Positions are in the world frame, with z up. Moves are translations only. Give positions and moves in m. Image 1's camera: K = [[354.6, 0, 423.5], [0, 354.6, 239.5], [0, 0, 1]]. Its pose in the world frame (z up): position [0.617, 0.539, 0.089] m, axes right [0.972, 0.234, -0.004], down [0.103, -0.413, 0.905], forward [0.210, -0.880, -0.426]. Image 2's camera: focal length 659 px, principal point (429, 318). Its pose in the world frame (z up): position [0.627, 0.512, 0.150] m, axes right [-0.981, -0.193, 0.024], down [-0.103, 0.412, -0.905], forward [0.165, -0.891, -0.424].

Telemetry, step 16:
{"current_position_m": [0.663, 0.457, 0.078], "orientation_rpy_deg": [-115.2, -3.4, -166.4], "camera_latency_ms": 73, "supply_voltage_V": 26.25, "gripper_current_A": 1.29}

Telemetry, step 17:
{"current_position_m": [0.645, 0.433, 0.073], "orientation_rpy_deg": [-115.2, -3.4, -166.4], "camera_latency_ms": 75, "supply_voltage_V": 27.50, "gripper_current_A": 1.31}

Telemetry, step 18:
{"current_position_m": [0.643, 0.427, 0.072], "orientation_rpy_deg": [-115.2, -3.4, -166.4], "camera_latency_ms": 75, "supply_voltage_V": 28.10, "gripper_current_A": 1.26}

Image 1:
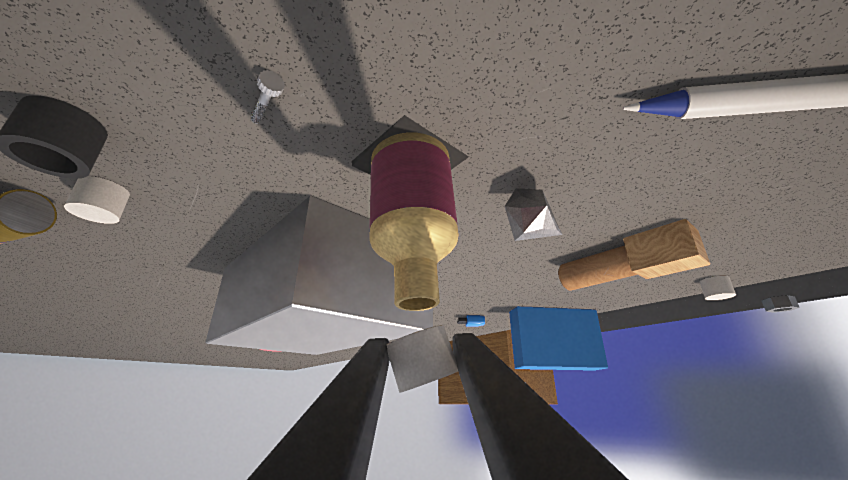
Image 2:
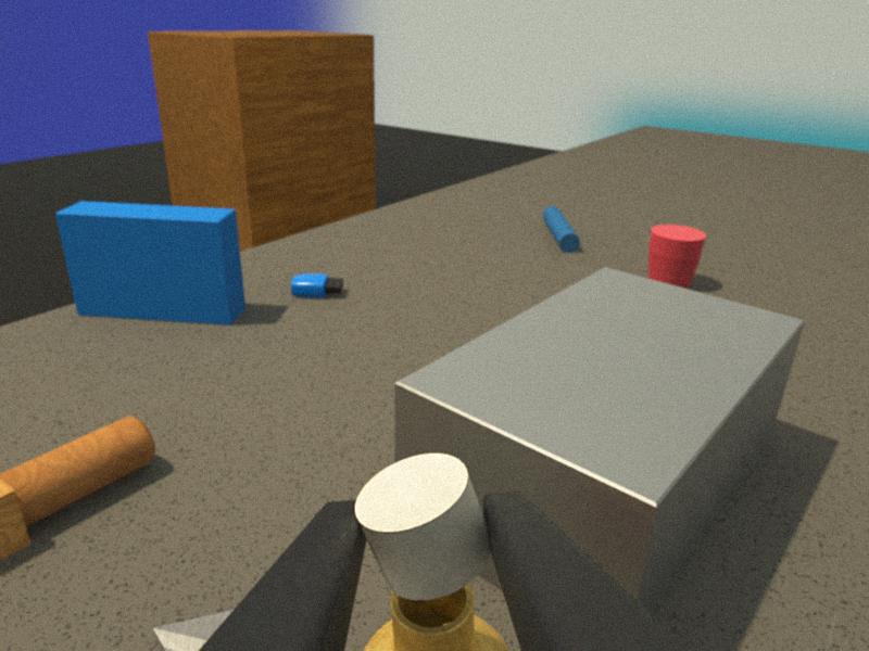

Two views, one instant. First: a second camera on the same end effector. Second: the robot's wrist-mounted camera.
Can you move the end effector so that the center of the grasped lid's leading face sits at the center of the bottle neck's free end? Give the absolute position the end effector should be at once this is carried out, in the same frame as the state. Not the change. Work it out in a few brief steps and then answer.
Now at [0.643, 0.427, 0.072]
Move by [0.001, -0.001, -0.010]
x: 0.643 + 0.001 = 0.644
y: 0.427 - 0.001 = 0.426
z: 0.072 - 0.010 = 0.062
=> [0.644, 0.426, 0.062]
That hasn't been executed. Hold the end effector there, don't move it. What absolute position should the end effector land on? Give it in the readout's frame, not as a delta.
[0.643, 0.427, 0.072]
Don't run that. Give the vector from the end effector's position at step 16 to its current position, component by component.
[-0.020, -0.030, -0.006]
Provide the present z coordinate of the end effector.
0.072 m
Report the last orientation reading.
[-115.2, -3.4, -166.4]
